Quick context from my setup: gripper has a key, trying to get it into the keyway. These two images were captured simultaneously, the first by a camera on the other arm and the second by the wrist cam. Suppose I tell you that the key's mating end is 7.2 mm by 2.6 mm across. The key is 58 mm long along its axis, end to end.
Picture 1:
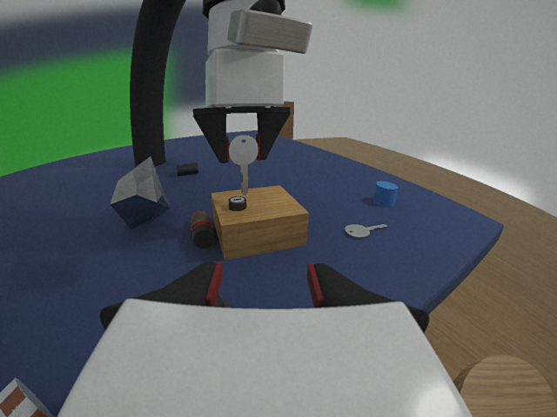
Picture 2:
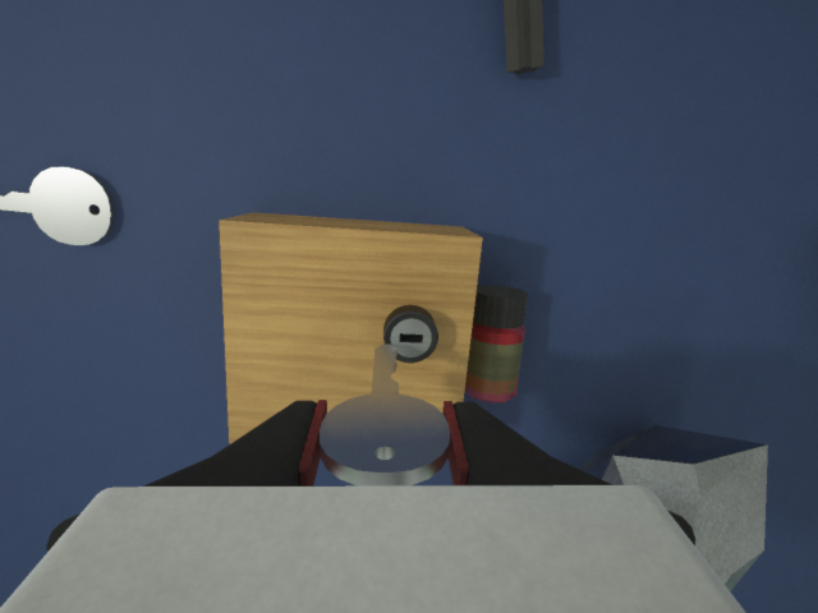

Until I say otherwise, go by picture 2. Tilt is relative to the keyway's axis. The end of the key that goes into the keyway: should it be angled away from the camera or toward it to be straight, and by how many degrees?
Away from the camera, 3.7°
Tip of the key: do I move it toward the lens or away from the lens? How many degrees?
Away from the lens, 3.7°
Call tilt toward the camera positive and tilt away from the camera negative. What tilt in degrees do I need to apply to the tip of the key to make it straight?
-3.7°
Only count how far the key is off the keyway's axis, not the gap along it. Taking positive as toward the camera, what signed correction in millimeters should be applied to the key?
+1.4 mm
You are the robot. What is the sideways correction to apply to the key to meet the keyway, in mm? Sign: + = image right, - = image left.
+8.1 mm
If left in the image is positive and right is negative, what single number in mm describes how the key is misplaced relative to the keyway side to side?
+8.1 mm
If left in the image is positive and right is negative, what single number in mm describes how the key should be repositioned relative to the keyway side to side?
-8.1 mm
